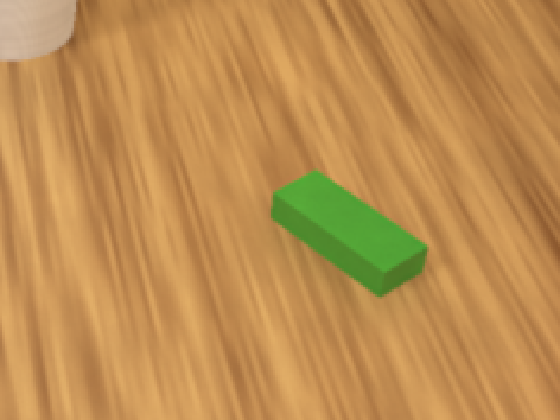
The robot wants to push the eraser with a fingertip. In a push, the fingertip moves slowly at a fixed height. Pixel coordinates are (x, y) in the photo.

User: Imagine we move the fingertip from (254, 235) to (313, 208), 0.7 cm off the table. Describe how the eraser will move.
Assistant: It slides, and turns clockwise by about 35° (seen from above).
